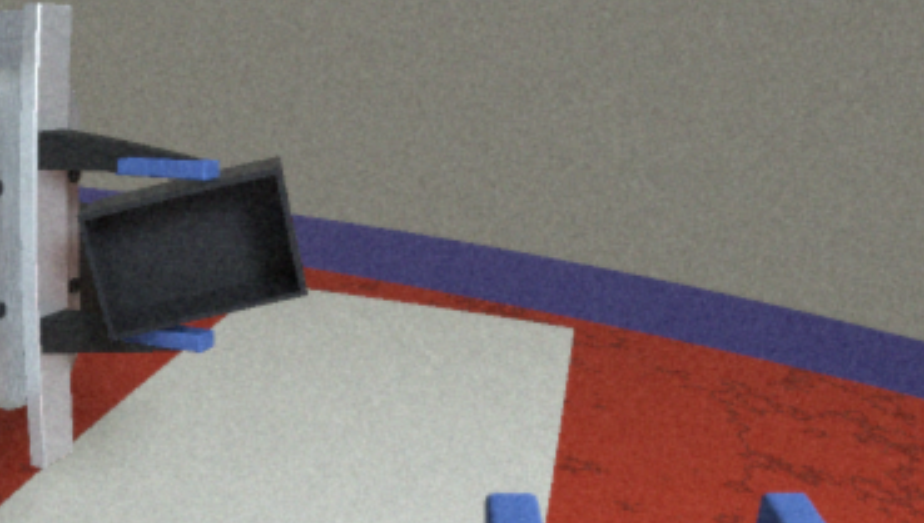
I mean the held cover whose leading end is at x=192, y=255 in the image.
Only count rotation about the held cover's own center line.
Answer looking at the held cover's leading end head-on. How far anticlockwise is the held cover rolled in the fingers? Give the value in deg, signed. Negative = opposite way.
15
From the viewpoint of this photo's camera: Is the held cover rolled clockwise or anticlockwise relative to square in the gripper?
Anticlockwise
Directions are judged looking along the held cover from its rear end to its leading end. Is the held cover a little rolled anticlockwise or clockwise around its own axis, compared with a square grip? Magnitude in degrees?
15° clockwise
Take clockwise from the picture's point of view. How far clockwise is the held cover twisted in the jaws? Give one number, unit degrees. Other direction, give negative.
-15
